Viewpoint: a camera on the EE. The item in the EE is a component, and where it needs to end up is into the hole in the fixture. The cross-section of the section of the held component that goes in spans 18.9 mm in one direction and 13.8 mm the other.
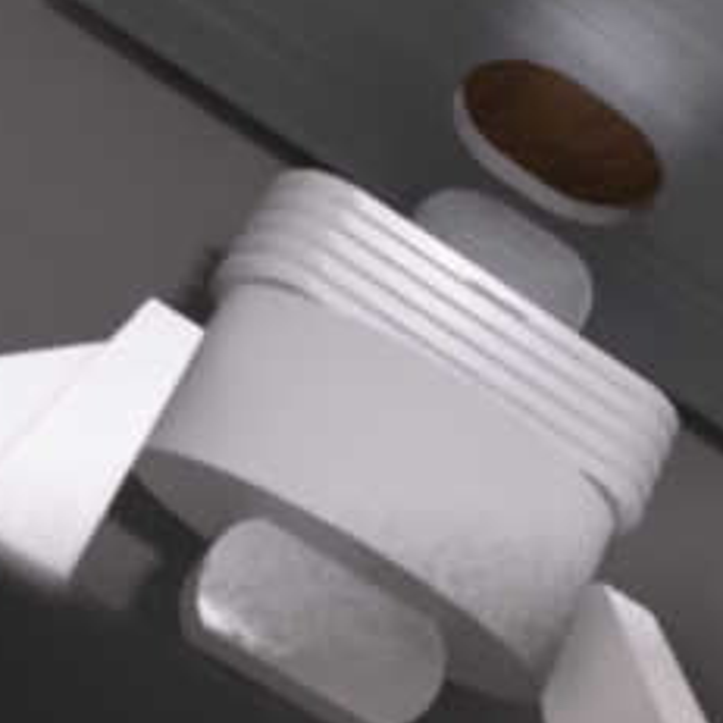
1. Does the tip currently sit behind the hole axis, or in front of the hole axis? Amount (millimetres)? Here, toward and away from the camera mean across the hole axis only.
behind, 6 mm
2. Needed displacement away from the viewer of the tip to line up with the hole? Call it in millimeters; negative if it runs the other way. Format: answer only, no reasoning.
-6
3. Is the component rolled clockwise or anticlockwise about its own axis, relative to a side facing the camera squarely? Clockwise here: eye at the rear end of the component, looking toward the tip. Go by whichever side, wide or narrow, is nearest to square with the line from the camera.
clockwise
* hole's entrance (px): [556, 145]
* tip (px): [504, 255]
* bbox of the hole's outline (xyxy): [453, 59, 662, 224]
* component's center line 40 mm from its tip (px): [325, 606]
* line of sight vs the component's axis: 52.7°
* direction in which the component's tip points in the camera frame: [0.40, -0.79, 0.46]
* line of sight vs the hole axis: 48.3°
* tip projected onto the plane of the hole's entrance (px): [539, 186]
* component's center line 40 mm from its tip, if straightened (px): [325, 606]
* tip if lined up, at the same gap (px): [520, 216]
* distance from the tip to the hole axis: 6 mm
